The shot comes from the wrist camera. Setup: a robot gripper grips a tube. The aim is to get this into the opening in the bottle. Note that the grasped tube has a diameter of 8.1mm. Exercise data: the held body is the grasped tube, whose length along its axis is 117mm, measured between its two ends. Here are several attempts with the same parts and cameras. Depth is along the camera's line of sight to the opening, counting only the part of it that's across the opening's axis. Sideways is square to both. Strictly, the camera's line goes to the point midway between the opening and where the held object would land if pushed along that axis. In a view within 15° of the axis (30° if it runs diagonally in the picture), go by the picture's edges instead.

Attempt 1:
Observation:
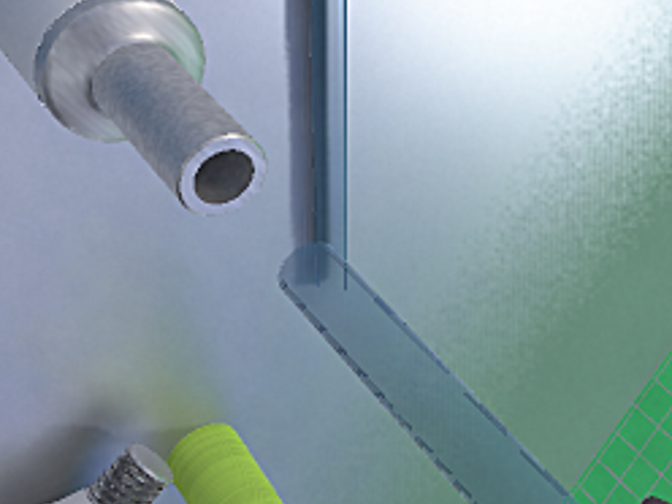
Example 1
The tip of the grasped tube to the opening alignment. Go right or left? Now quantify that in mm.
0.0 mm
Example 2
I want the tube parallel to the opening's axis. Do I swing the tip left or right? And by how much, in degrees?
0°
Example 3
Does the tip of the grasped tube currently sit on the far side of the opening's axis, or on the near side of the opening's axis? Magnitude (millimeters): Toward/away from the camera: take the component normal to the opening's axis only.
0.0 mm
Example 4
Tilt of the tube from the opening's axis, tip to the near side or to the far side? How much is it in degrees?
0°
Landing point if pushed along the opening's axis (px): (224, 177)

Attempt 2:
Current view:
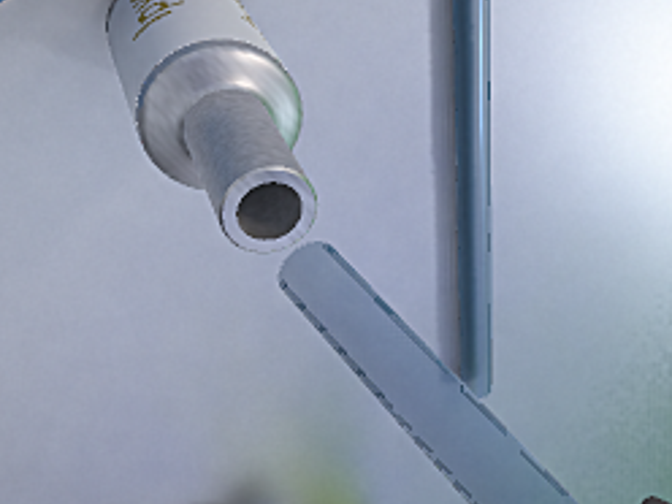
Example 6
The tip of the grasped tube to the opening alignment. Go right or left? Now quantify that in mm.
Left, 1.0 mm
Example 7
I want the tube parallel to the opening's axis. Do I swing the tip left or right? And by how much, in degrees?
Right, 10°
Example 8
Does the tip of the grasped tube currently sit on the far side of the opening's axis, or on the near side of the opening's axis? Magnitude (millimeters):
Far side, 1.9 mm
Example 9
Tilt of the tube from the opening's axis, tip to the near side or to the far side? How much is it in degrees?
Near side, 13°
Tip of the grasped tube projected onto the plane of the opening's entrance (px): (282, 218)

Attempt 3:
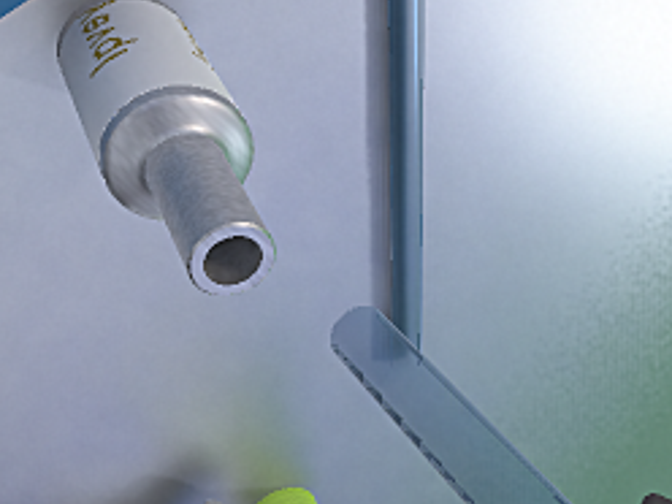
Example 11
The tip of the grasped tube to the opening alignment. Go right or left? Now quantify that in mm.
Left, 10.1 mm
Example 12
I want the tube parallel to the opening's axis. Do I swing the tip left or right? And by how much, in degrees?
Right, 6°
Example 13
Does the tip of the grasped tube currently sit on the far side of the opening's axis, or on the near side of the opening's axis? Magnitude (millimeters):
Near side, 0.2 mm
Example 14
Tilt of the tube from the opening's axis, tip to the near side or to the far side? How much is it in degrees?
Far side, 6°
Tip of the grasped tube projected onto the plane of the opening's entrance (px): (293, 227)

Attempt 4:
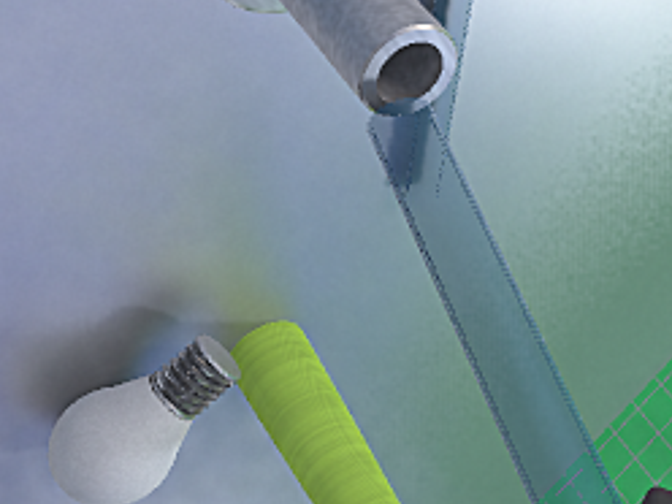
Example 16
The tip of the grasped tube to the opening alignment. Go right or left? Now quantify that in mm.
Right, 4.6 mm
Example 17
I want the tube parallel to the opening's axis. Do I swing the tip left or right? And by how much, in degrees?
Left, 12°
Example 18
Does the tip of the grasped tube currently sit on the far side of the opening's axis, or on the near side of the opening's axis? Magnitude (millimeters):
Far side, 3.4 mm
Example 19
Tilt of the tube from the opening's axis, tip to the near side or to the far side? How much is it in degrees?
Near side, 7°
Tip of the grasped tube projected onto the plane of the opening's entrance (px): (394, 112)
